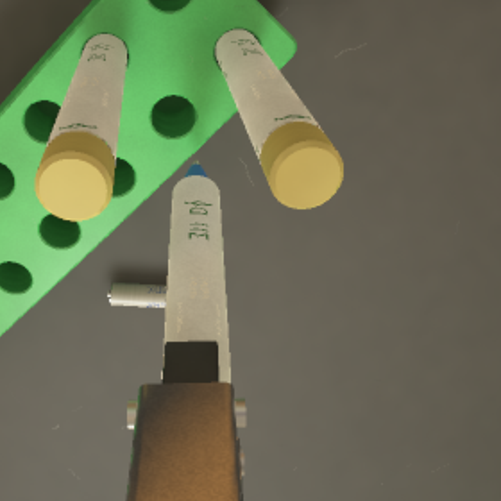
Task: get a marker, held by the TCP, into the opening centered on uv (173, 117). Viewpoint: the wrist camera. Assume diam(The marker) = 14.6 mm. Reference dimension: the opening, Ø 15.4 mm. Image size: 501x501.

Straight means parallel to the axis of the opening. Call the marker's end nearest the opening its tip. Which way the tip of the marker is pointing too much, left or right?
It points too much to the right.

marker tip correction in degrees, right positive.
-5

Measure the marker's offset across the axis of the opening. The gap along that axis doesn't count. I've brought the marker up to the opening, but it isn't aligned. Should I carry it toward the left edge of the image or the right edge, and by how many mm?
The left edge, 5.2 mm

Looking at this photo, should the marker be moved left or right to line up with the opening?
It should be moved left.

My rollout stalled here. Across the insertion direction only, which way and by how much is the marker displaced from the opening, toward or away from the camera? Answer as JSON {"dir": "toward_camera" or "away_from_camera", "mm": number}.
{"dir": "away_from_camera", "mm": 15.7}

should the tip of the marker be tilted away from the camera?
yes

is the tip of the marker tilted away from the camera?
no

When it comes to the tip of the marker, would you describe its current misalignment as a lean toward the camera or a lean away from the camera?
Toward
